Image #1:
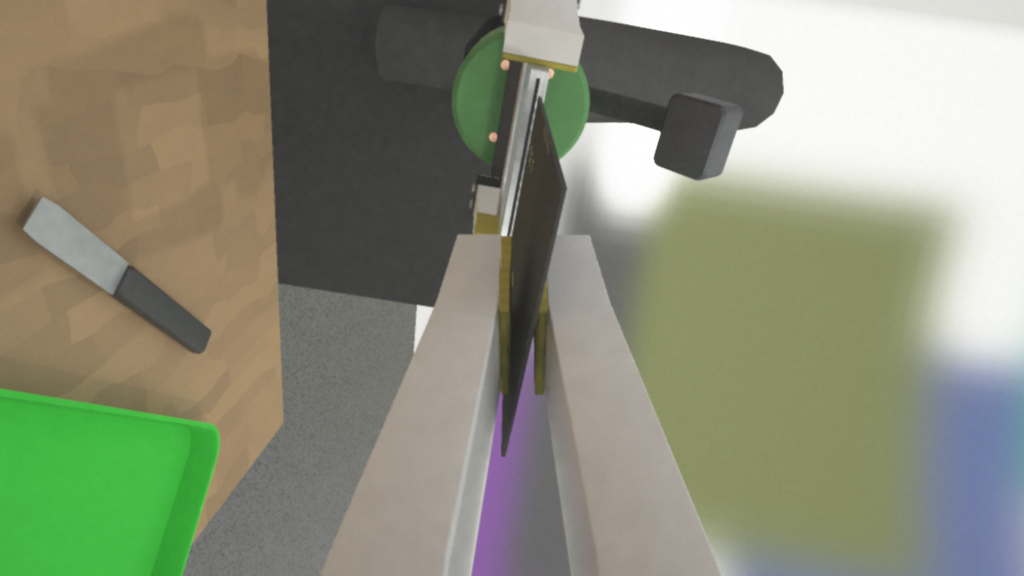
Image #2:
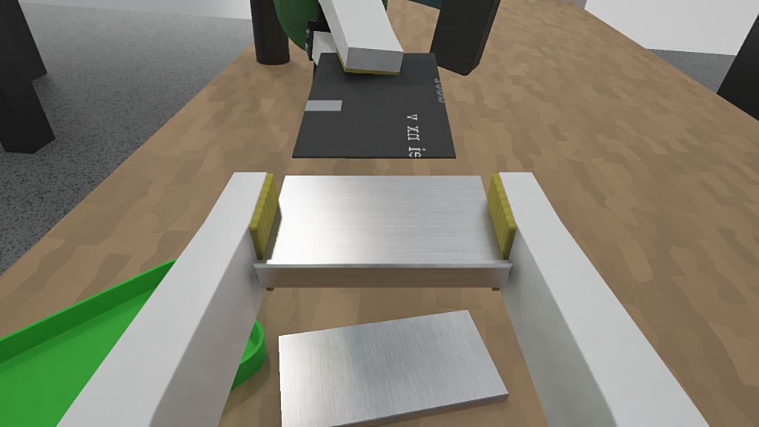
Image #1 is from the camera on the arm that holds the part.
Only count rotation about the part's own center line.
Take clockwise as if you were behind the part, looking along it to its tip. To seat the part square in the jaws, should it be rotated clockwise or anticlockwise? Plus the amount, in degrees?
Anticlockwise, 10 deg
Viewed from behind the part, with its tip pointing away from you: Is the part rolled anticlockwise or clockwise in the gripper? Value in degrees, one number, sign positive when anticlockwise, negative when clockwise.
-10
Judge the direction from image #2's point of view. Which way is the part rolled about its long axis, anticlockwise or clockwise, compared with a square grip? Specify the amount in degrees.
Anticlockwise, 10 deg
